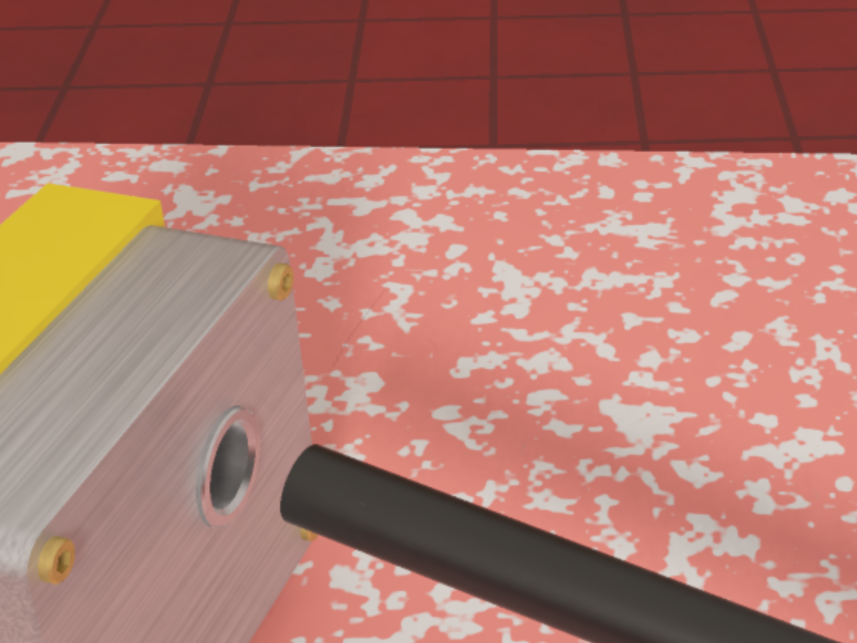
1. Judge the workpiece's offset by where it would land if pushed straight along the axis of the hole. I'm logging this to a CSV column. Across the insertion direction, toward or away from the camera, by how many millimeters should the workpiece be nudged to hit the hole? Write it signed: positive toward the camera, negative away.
-2

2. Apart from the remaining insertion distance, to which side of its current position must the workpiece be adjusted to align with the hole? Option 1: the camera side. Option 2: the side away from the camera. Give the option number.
2

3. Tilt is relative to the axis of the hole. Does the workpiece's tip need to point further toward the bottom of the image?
Yes

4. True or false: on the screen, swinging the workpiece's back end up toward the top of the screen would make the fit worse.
False

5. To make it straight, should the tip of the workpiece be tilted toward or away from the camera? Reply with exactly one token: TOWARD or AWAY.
TOWARD
